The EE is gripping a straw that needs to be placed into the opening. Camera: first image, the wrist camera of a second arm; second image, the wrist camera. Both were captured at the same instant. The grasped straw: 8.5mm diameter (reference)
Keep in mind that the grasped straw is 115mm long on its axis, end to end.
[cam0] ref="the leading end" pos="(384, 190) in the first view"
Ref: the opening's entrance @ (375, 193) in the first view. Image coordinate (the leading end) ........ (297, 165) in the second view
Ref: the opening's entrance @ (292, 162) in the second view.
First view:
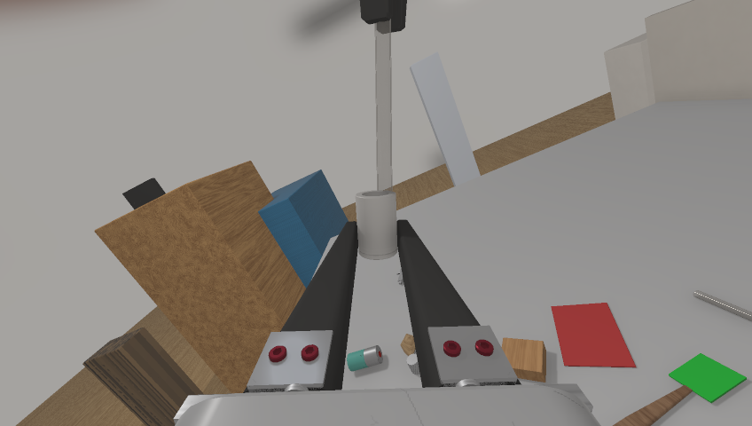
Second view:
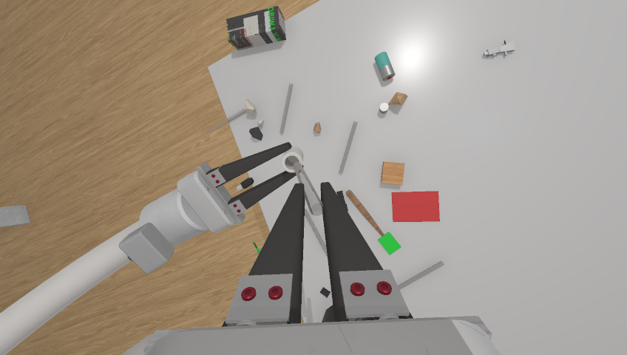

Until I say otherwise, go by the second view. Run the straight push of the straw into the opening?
Not yet. Swing the straw's back end 8 degrees to the left and 4 degrees further from the camera, pivoting on its leading end. Shift the straw 5.8 mm to the left. Then push it straight in.

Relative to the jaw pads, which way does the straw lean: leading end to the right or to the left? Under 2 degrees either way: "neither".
left
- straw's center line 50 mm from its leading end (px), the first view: (383, 96)
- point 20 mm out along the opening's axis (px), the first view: (373, 156)
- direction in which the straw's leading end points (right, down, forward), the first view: [0.01, 1.00, 0.10]
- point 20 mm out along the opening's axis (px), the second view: (290, 167)
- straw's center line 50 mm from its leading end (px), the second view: (303, 178)
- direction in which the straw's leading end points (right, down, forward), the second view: [-0.17, -0.26, 0.95]
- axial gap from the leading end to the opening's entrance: 0.8 mm
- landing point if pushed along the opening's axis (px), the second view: (297, 165)
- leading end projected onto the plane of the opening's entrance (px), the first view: (384, 192)

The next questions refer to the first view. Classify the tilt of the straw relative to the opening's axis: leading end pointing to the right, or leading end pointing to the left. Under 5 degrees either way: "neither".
neither
